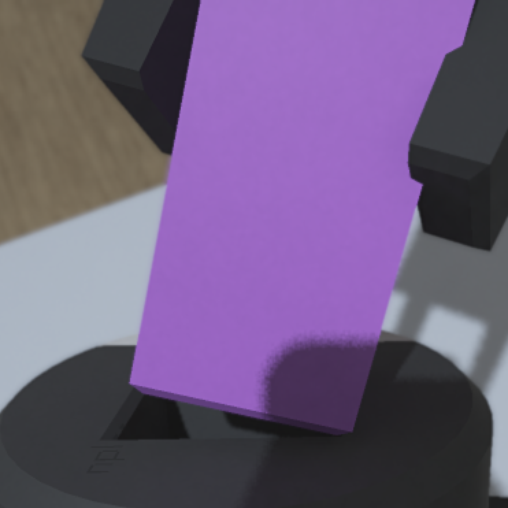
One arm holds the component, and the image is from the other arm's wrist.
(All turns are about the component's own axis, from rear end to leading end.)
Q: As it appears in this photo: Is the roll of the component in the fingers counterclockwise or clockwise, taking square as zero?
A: Counterclockwise

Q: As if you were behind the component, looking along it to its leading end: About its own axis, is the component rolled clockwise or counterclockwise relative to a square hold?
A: Counterclockwise

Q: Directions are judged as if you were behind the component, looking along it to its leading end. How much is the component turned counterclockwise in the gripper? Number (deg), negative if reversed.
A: 24

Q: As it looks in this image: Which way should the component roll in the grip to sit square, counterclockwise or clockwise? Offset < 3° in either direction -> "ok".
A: Clockwise
